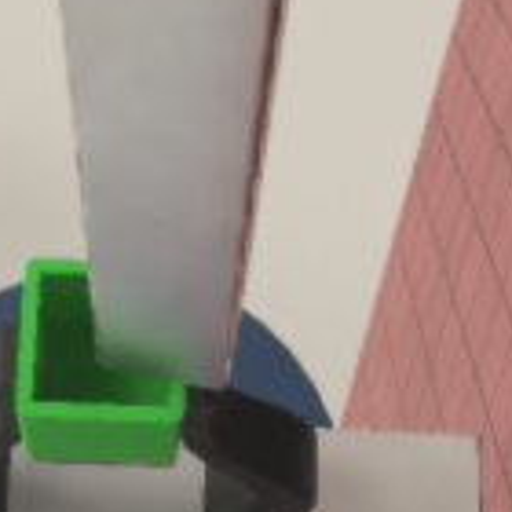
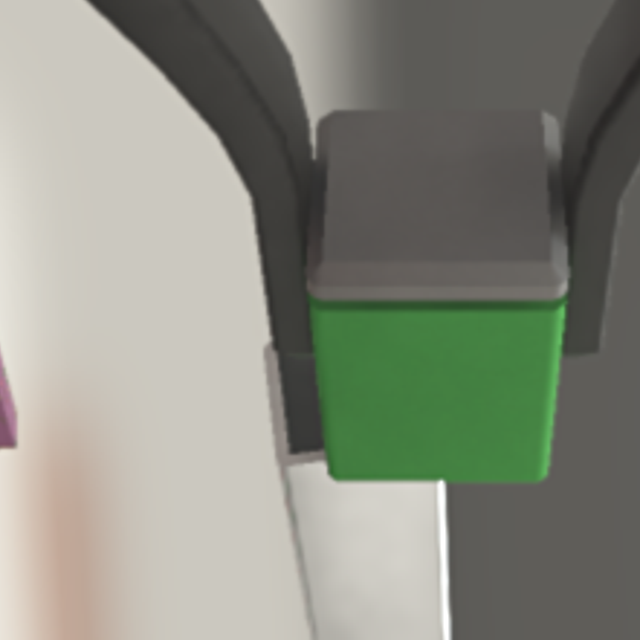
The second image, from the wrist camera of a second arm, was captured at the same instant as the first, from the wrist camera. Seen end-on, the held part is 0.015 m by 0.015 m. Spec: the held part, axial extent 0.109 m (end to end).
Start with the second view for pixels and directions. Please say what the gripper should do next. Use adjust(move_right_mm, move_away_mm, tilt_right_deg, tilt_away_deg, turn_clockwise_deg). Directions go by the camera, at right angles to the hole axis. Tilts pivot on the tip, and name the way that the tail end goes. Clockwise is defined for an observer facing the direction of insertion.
adjust(7.8, -2.7, -1, 0, -9)
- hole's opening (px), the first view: (103, 338)
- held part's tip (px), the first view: (173, 316)
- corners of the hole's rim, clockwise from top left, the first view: (39, 271), (173, 277), (168, 407), (31, 401)
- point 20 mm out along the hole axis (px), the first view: (102, 283)
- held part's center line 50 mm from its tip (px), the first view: (178, 147)
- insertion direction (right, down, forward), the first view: [-0.04, 0.37, 0.93]
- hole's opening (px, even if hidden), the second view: (437, 397)
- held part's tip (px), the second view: (350, 392)
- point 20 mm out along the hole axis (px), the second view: (437, 525)
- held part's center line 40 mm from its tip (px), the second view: (375, 618)
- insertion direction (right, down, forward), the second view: [0.00, -0.56, -0.83]
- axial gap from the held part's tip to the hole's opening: 2.0 mm
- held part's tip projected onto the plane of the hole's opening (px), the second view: (349, 377)
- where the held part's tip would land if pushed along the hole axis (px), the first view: (172, 322)
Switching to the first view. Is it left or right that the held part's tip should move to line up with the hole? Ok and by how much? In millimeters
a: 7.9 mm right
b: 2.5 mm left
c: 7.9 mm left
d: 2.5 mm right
c
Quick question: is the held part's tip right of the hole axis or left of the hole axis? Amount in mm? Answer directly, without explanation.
right, 7.9 mm
